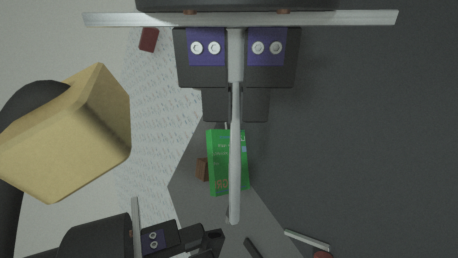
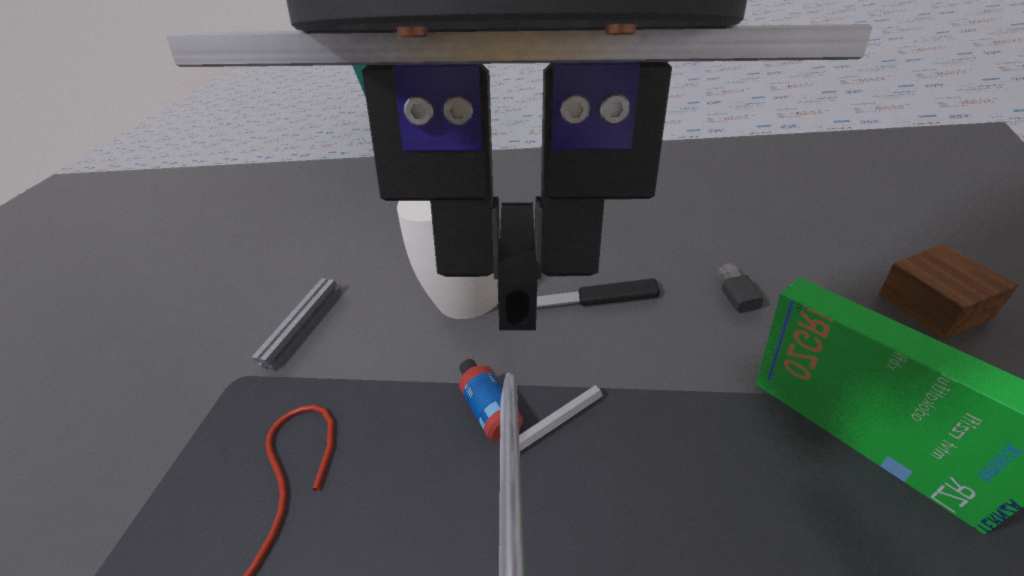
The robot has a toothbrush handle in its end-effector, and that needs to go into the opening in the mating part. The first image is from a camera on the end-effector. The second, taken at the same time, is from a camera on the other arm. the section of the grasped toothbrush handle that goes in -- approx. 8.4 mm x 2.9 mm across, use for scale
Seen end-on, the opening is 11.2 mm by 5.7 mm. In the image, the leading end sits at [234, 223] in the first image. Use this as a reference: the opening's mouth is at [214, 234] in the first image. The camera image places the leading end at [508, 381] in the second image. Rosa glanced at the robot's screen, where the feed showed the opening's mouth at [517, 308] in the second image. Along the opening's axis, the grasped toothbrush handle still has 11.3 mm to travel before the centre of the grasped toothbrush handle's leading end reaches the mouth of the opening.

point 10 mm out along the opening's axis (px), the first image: [217, 225]
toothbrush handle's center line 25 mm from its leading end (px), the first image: [234, 200]
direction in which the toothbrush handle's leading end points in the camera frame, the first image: [0.01, 0.88, 0.47]
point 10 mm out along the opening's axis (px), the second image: [517, 338]
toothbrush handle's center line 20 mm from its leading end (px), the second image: [509, 441]
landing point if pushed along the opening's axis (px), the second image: [508, 346]
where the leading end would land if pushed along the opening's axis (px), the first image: [230, 233]
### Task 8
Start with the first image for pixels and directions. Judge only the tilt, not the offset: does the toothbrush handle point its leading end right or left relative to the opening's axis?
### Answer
right
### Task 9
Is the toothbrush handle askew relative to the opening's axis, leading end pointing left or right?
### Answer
right
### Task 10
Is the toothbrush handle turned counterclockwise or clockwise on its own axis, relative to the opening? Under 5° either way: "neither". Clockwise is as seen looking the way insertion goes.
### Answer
clockwise
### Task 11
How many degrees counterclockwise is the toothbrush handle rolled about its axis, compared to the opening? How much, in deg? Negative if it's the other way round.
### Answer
-9
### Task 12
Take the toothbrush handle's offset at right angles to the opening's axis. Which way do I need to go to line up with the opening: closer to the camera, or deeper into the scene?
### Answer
Closer to the camera.
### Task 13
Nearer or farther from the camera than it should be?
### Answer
farther
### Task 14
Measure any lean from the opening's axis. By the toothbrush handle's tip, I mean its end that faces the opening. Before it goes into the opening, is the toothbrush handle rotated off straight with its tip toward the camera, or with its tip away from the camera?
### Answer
It's rotated with its tip away from the camera.
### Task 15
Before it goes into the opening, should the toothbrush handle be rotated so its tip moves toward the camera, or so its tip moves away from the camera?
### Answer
It should be rotated so its tip moves toward the camera.
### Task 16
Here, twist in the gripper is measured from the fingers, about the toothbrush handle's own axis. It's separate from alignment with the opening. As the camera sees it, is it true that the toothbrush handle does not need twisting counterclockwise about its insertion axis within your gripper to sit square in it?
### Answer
Yes
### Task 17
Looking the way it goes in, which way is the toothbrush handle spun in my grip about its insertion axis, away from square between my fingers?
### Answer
Counterclockwise
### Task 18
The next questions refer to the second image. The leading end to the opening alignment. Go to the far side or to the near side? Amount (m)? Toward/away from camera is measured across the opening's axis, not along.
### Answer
0.013 m to the near side
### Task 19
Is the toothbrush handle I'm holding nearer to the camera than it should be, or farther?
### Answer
It's farther than it should be.
